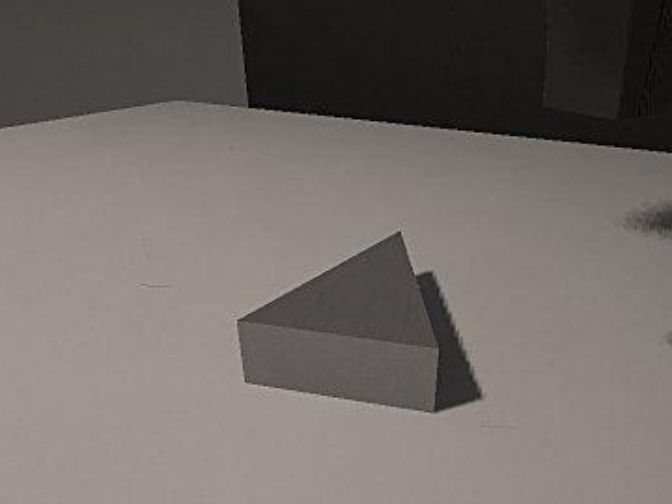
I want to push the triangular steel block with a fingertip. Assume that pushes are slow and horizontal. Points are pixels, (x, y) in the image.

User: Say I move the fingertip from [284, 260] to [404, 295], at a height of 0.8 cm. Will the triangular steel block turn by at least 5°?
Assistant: Yes.
